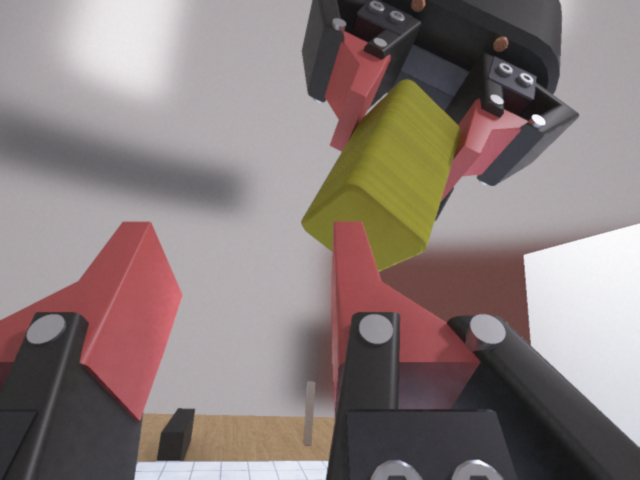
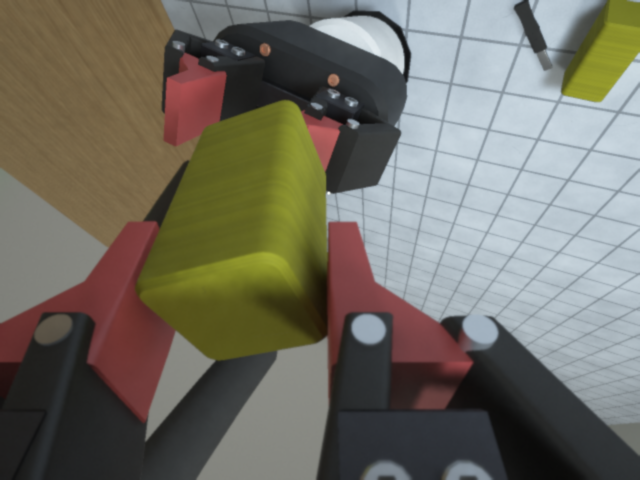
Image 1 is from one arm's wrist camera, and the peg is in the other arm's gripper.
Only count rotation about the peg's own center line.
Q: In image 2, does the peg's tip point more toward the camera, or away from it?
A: Away
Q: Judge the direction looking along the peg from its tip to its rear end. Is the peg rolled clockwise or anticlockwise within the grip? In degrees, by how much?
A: Clockwise, 19°
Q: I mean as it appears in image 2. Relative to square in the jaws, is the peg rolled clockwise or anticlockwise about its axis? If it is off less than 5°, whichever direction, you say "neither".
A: Anticlockwise
